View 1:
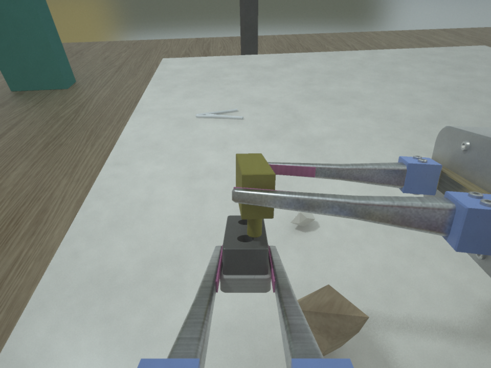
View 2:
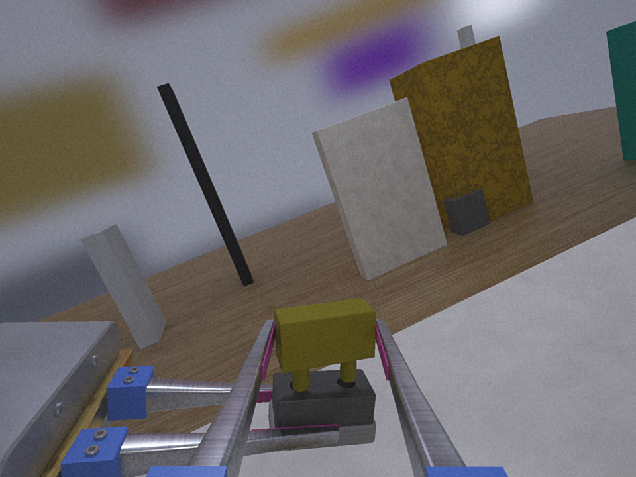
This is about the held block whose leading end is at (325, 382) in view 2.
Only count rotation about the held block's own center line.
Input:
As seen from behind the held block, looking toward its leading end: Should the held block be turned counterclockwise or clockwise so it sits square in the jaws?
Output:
clockwise
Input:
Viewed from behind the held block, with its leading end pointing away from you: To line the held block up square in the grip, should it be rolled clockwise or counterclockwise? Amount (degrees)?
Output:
clockwise, 17 deg
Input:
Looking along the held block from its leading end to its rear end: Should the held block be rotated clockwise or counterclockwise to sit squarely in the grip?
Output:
counterclockwise
